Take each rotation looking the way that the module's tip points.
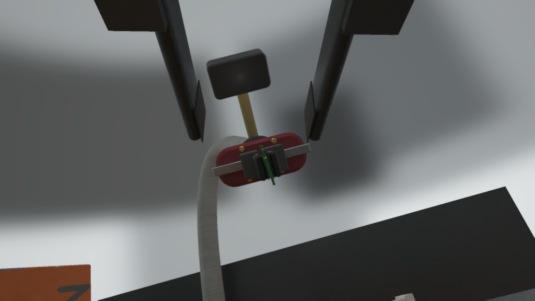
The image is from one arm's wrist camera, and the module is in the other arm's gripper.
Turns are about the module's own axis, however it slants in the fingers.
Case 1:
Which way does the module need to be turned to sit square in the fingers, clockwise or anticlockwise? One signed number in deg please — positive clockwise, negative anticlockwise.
-5
